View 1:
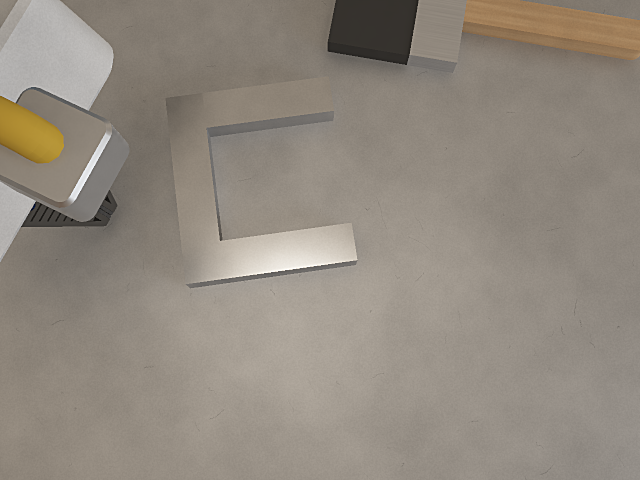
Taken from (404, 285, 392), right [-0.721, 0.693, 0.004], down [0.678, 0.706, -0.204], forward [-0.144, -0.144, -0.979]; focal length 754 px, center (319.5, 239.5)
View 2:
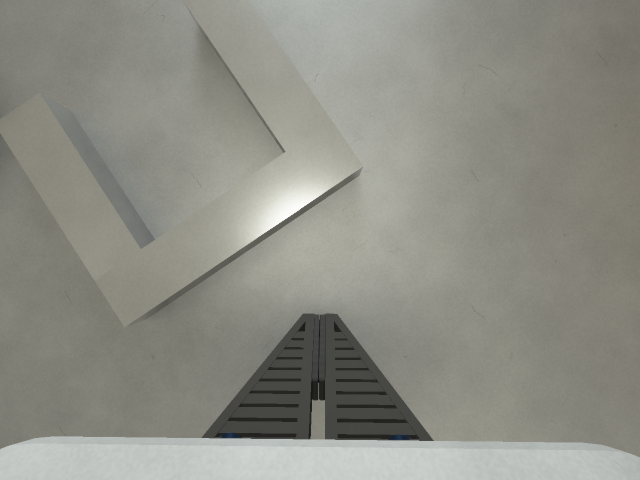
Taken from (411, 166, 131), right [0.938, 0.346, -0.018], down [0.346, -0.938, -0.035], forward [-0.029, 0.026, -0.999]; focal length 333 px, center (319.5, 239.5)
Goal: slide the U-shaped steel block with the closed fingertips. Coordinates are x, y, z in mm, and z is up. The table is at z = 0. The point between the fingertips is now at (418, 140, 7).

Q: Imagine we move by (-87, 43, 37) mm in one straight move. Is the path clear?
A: Yes.

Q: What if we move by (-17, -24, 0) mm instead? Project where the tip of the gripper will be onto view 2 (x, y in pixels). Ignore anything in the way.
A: (254, 369)
